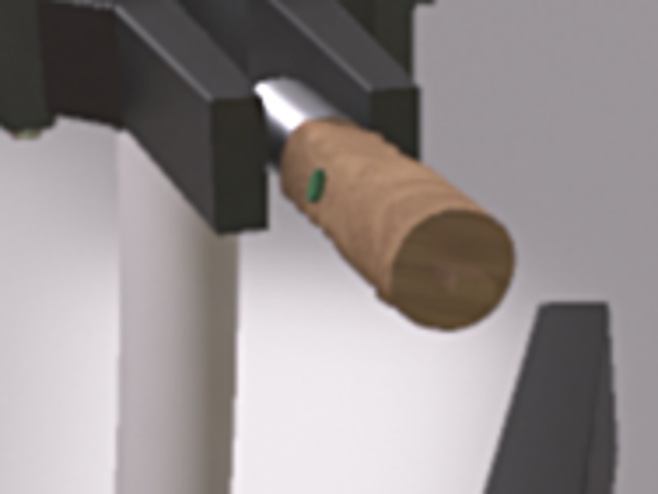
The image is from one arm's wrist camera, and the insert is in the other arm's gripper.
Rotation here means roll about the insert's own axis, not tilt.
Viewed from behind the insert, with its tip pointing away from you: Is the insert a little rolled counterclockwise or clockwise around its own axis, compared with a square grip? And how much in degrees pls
counterclockwise, 17°
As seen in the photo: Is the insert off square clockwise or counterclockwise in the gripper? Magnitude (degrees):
clockwise, 17°
